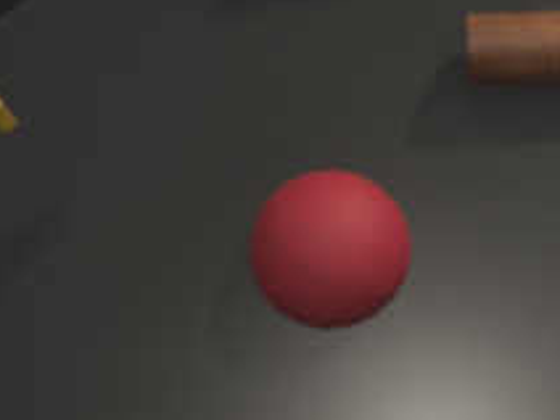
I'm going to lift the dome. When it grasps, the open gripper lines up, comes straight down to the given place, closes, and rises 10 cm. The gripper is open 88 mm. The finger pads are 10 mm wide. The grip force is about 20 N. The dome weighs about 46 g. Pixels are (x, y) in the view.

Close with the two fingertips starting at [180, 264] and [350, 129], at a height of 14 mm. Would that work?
No
